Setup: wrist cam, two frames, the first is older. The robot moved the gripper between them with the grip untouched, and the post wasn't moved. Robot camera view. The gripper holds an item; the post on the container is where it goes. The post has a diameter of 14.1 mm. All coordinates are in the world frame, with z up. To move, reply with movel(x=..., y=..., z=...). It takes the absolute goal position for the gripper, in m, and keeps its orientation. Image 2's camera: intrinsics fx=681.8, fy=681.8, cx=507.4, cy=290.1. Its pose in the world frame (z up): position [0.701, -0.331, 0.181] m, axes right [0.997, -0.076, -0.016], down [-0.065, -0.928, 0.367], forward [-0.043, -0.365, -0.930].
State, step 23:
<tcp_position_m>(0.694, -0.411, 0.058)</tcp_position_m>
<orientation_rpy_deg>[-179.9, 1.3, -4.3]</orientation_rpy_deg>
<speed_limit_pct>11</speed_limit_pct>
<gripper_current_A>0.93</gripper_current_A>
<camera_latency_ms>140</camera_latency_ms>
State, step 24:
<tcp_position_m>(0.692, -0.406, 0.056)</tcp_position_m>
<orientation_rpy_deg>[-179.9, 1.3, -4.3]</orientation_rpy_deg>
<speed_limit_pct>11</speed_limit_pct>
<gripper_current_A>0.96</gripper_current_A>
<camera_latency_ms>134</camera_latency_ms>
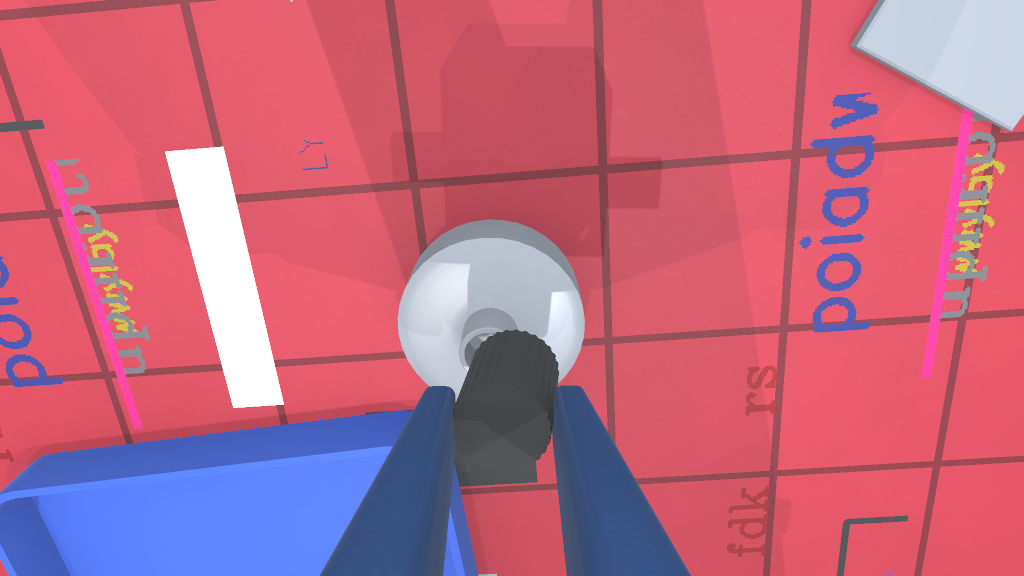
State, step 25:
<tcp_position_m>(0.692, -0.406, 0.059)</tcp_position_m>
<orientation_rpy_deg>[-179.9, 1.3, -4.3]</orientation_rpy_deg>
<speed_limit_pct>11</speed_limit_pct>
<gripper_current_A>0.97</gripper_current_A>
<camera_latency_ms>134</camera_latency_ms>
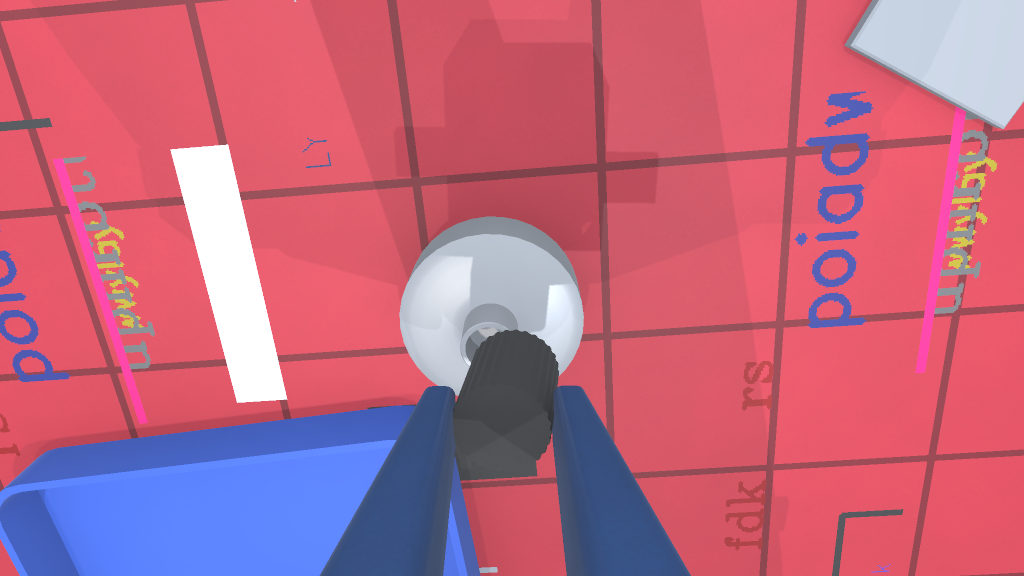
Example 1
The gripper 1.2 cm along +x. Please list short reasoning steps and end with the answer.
Now at (0.692, -0.406, 0.059)
Move by (0.012, 0.000, 0.000)
x: 0.692 + 0.012 = 0.704
y: -0.406 + 0.000 = -0.406
z: 0.059 + 0.000 = 0.059
So: movel(x=0.704, y=-0.406, z=0.059)
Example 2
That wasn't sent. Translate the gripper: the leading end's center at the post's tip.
movel(x=0.686, y=-0.406, z=0.048)
